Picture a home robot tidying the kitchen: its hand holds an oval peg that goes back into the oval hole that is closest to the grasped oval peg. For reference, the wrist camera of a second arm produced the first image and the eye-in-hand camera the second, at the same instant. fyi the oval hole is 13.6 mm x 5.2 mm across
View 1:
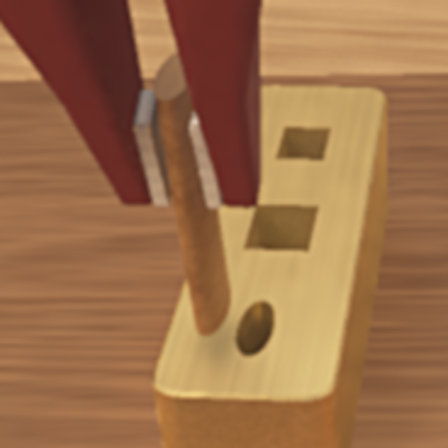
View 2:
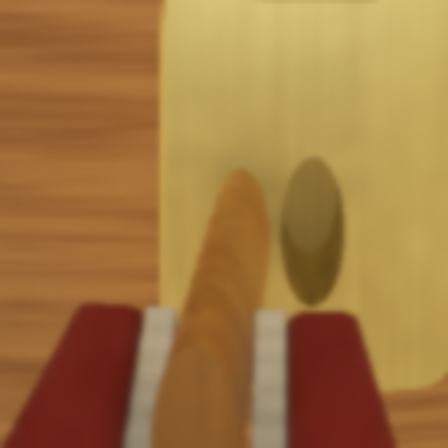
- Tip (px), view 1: [213, 308]
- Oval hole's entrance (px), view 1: [255, 327]
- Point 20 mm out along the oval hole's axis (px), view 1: [243, 200]
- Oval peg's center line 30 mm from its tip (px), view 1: [180, 107]
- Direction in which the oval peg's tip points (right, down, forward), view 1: [0.06, 0.72, 0.69]
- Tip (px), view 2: [240, 243]
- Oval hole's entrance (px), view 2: [312, 233]
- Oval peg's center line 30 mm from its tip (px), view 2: [203, 413]
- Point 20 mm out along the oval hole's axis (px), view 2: [318, 322]
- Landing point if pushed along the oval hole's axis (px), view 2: [241, 232]
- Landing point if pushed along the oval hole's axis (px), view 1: [215, 326]

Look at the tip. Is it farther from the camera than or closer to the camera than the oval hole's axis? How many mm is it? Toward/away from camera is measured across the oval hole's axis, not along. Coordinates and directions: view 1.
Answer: Farther, 1 mm

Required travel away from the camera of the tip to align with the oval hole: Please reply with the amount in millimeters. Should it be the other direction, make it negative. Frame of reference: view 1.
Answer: -1

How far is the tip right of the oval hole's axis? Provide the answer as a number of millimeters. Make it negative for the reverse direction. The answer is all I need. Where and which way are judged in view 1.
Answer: -6

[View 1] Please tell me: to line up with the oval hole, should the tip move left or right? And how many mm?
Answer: Right, 6 mm

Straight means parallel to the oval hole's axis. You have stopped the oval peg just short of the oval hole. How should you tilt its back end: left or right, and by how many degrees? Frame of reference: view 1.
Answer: Right, 2°

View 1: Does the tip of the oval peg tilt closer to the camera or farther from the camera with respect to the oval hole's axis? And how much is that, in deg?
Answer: Farther, 1 degree

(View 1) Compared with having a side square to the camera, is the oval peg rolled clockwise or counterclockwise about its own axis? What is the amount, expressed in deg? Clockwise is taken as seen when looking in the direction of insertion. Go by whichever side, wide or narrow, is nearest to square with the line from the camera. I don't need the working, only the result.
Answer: Clockwise, 15 degrees
